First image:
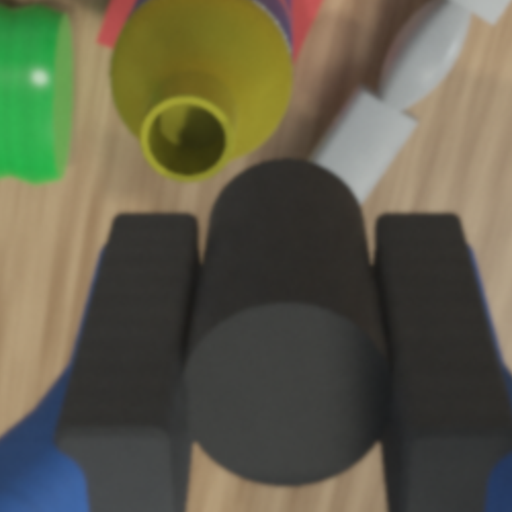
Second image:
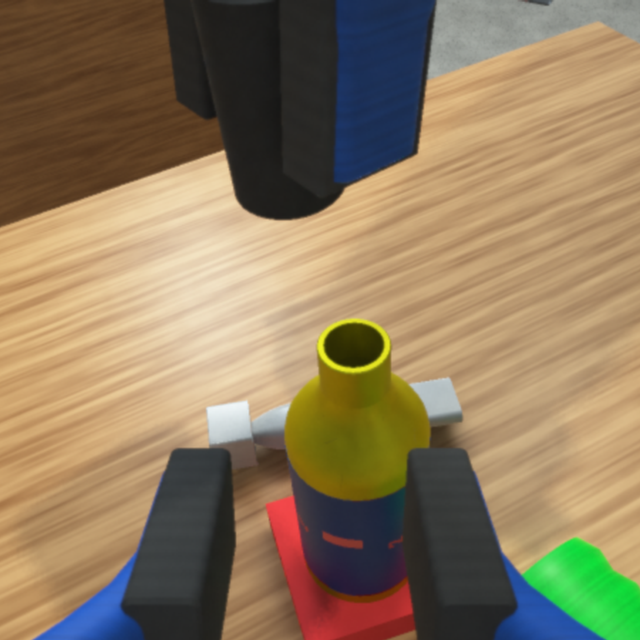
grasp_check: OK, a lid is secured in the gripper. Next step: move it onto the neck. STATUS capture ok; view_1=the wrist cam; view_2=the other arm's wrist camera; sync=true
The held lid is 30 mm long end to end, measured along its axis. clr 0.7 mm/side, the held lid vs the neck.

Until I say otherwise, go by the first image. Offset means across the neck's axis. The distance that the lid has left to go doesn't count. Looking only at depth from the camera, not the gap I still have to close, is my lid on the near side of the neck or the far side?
It's on the near side.

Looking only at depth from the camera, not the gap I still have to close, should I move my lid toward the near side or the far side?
Toward the far side.

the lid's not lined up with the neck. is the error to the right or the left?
to the right

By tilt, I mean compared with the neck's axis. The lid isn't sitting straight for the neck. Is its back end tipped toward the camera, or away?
Toward

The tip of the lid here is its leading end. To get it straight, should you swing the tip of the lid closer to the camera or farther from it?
closer

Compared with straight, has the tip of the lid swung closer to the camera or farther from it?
farther
